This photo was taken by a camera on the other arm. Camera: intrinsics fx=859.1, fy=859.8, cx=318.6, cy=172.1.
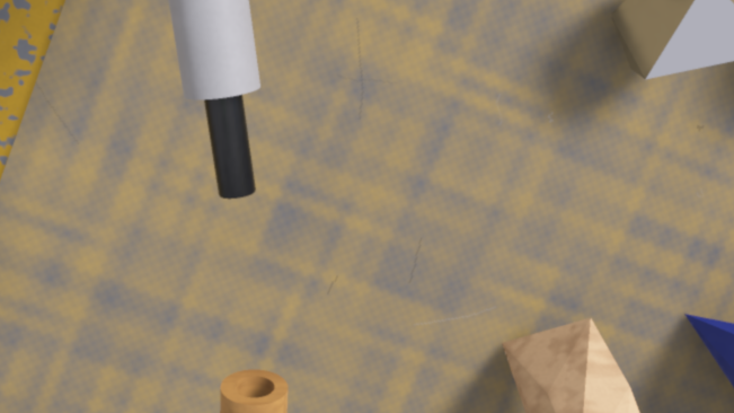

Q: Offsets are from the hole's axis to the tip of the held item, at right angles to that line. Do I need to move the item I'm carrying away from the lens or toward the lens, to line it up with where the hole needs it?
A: I need to move it toward the lens.

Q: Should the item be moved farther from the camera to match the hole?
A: No

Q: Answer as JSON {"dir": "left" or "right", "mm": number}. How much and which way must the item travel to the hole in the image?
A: {"dir": "right", "mm": 3.0}

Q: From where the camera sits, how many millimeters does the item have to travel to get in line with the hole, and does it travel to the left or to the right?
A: 3.0 mm, to the right

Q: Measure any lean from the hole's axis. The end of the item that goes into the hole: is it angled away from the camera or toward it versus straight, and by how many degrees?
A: Toward the camera, 2°

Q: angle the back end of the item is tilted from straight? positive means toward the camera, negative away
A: -2°

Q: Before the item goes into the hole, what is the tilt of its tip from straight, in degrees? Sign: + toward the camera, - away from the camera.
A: +2°

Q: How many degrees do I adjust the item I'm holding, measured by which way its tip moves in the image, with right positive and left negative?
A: -9°

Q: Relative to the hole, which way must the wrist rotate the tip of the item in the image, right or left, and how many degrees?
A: Left, 9 degrees
